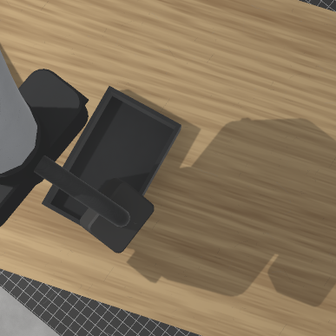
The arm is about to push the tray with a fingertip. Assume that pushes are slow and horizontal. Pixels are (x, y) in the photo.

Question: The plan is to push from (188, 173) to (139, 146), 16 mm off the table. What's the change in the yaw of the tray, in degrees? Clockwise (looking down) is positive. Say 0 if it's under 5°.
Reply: -17
